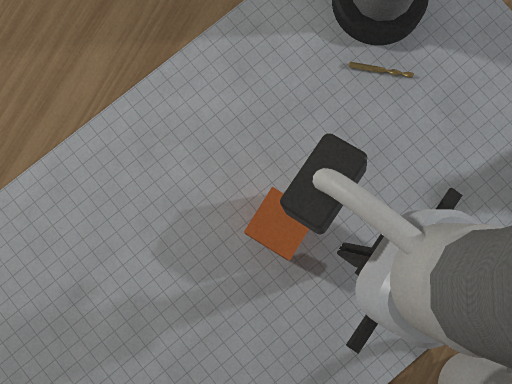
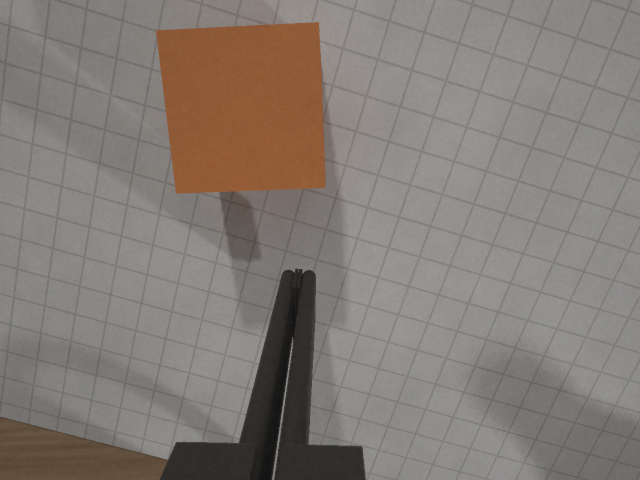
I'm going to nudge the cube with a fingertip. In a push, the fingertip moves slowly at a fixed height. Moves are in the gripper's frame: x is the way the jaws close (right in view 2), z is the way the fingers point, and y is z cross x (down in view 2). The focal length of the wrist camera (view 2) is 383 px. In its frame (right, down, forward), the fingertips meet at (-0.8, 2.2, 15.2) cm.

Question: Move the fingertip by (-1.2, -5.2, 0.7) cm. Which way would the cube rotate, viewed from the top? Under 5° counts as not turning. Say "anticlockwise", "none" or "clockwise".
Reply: none
